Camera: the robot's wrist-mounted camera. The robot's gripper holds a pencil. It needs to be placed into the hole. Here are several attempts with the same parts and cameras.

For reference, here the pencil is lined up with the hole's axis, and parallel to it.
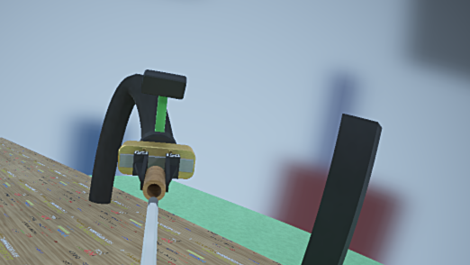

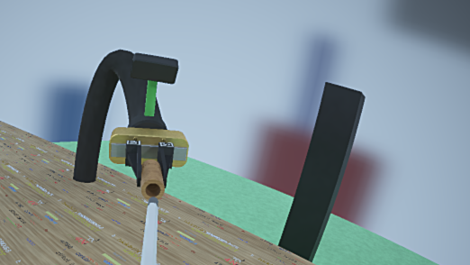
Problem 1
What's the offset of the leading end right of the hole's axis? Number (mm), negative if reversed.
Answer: -0.8
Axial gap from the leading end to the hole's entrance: 23.4 mm
